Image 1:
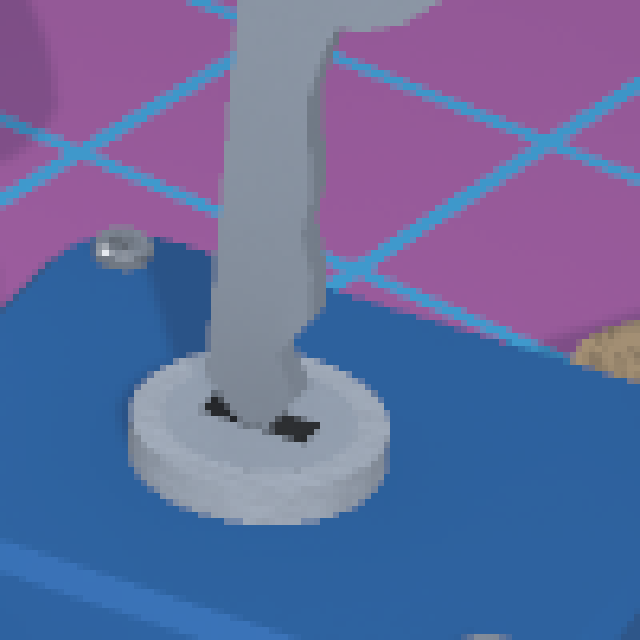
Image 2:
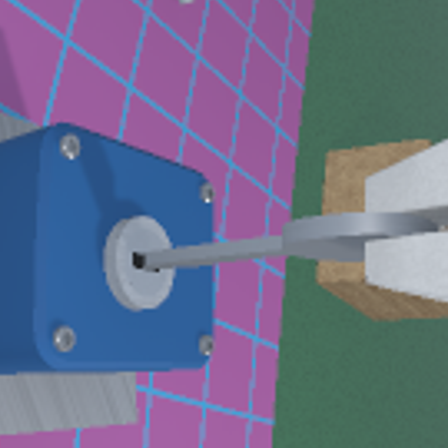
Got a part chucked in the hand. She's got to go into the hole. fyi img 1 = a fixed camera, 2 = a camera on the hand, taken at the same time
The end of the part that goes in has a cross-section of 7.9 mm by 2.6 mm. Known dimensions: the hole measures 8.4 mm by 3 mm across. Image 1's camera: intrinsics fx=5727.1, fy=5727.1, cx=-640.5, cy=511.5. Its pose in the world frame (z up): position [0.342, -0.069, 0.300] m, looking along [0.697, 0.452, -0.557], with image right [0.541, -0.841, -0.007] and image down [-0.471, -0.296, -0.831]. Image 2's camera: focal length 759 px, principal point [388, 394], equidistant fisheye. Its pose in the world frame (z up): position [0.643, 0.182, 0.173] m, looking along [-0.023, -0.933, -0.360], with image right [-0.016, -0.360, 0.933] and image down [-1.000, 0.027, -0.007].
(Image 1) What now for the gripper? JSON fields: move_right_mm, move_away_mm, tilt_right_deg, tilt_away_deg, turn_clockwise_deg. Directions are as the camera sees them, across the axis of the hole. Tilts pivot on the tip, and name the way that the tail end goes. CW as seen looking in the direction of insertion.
{"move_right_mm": 0.0, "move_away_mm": 0.0, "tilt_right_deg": 0, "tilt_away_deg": 0, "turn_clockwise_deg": 0}
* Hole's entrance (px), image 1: [260, 418]
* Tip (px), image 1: [260, 416]
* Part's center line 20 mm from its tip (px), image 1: [282, 176]
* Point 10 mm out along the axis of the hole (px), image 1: [271, 299]
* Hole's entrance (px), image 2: [146, 262]
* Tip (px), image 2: [146, 262]
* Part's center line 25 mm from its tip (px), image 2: [253, 249]
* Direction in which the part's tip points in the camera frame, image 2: [-0.93, 0.00, 0.36]
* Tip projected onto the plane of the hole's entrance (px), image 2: [146, 262]
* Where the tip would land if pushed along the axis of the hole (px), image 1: [259, 418]
